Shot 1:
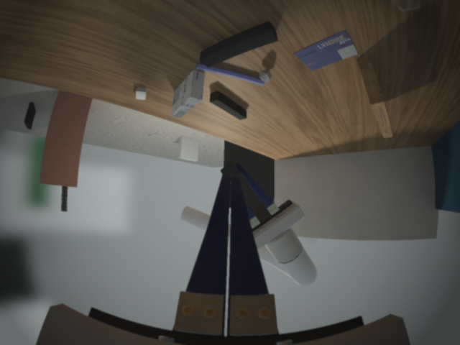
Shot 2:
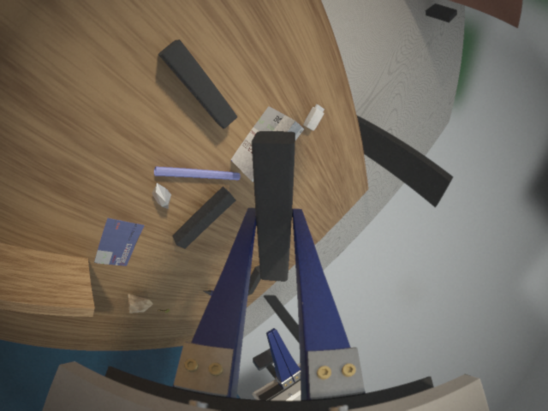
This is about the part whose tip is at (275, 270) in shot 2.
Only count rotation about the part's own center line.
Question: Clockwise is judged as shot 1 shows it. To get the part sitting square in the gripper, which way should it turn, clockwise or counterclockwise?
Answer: Clockwise
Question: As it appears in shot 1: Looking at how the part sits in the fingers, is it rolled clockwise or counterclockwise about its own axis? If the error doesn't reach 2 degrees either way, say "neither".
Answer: Counterclockwise
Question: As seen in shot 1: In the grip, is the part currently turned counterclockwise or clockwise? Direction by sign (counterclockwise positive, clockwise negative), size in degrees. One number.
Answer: 5
